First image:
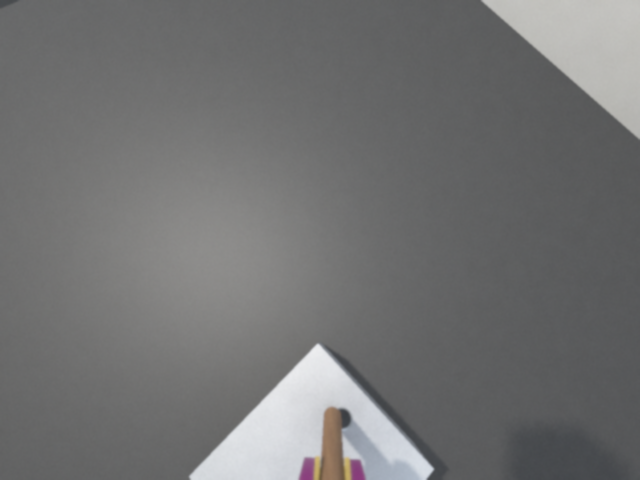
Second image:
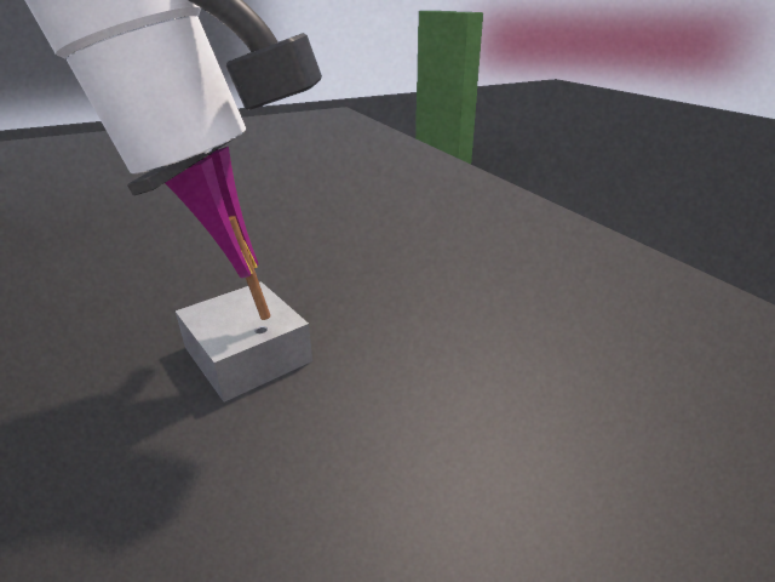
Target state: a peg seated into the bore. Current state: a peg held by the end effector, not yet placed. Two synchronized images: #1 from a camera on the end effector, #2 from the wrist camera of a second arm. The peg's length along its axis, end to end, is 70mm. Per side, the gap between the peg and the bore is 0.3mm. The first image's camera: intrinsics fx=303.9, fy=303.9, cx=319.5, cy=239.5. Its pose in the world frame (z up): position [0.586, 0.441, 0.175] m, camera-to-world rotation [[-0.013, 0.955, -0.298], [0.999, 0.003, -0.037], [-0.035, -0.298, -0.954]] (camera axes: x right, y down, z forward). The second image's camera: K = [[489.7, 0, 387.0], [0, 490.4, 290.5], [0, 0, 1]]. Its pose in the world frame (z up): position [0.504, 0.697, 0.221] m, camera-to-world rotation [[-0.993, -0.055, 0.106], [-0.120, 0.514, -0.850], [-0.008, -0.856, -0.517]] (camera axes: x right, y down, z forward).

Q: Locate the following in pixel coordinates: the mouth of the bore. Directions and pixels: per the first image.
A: [342, 419]
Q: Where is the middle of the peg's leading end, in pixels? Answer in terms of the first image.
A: [332, 415]
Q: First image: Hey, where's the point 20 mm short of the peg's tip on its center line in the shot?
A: [332, 443]
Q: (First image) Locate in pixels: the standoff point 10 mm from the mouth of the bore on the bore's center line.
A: [343, 426]
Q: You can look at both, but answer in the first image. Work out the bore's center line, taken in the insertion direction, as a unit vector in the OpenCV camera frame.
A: [0.03, 0.30, 0.95]
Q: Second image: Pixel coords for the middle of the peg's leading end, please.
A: [265, 317]
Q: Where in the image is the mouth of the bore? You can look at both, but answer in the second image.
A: [261, 329]
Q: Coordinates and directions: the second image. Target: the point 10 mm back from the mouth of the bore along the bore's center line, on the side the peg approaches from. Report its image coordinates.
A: [258, 317]
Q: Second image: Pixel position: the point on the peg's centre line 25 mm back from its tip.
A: [253, 284]
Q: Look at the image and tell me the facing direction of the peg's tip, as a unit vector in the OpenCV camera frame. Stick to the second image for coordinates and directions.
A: [0.18, 0.85, 0.49]
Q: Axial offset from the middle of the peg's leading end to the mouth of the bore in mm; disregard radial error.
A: 7 mm
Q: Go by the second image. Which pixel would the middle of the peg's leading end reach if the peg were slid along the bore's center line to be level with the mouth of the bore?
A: [267, 326]
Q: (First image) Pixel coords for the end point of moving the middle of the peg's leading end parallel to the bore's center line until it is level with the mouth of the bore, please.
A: [332, 411]
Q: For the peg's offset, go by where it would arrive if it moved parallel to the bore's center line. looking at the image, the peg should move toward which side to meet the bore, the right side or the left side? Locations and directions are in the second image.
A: the left side
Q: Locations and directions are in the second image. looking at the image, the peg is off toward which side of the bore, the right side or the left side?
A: the right side
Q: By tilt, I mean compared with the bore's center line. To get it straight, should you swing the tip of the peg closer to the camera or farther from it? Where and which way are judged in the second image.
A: farther
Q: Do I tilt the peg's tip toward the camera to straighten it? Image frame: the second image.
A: No.
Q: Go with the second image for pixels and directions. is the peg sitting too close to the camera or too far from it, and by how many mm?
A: too far from the camera, 3 mm
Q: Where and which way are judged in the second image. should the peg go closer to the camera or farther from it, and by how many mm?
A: closer to the camera, 3 mm
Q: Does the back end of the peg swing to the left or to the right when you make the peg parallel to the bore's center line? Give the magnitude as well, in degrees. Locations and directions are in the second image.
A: 9 degrees right
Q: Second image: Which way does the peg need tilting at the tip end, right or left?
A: Left
